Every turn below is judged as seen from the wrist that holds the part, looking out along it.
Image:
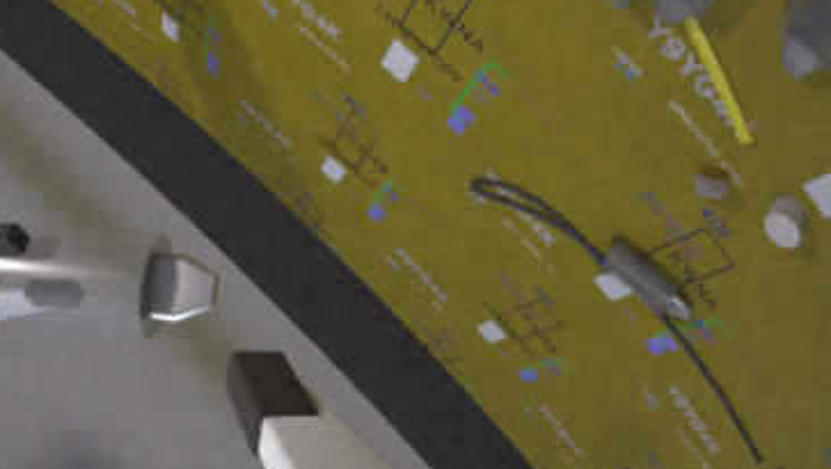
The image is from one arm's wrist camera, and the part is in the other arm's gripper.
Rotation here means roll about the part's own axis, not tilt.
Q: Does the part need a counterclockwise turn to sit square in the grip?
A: yes
